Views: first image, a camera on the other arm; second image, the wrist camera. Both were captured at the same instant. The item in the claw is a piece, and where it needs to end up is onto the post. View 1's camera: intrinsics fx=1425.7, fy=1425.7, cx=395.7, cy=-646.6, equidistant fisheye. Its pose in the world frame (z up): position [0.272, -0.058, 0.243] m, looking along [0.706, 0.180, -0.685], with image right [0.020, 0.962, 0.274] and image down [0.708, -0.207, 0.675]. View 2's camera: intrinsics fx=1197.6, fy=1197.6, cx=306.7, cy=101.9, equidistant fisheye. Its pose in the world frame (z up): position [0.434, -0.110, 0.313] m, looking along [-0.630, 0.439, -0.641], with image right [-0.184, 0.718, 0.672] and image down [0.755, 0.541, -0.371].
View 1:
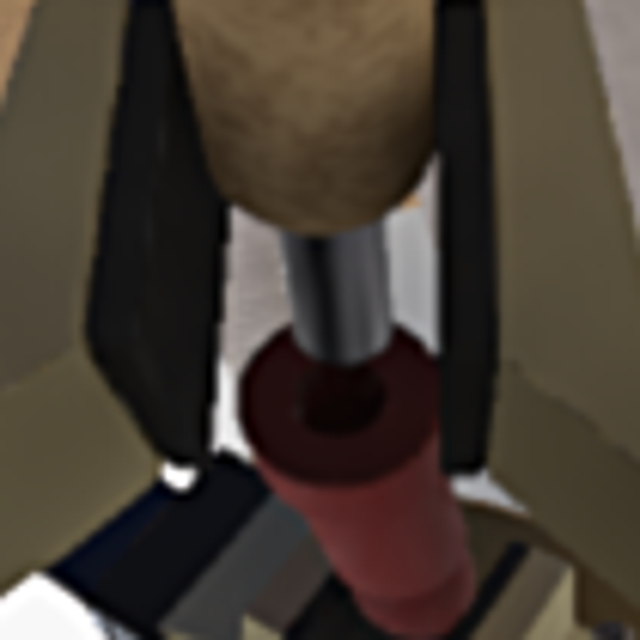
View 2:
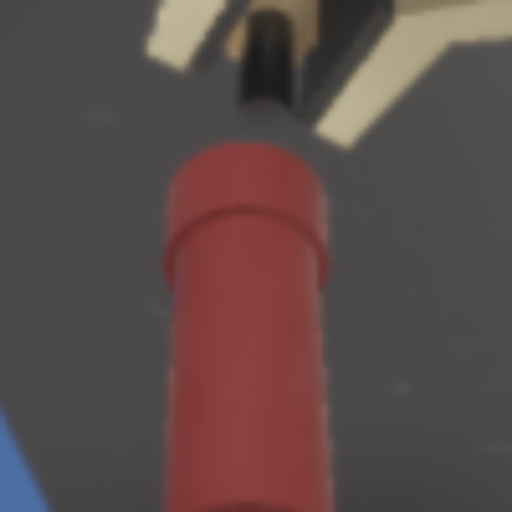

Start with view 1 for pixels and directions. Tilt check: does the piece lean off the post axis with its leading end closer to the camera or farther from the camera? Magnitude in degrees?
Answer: closer, 2°
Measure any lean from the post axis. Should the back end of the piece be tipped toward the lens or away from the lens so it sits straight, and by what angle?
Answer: Toward the lens, 2°
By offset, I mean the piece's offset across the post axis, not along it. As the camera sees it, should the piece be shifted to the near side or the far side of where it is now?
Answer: the near side
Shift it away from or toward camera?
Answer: Toward
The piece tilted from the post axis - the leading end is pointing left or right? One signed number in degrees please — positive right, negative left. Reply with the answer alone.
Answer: -5
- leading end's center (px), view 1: (338, 396)
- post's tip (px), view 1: (342, 320)
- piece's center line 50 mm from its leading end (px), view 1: (410, 572)
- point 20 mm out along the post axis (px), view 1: (358, 441)
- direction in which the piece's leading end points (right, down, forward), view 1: [-0.10, -0.89, -0.44]
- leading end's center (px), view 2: (246, 201)
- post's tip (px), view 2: (263, 123)
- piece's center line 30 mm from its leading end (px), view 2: (248, 470)
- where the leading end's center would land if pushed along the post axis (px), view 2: (251, 124)
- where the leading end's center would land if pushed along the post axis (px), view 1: (326, 312)
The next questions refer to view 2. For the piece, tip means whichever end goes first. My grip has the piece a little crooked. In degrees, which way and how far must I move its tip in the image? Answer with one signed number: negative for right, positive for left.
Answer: -3°
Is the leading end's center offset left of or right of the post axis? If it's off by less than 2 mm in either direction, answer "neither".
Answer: neither
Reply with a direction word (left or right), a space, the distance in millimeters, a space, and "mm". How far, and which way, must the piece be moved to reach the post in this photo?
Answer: right 1.1 mm
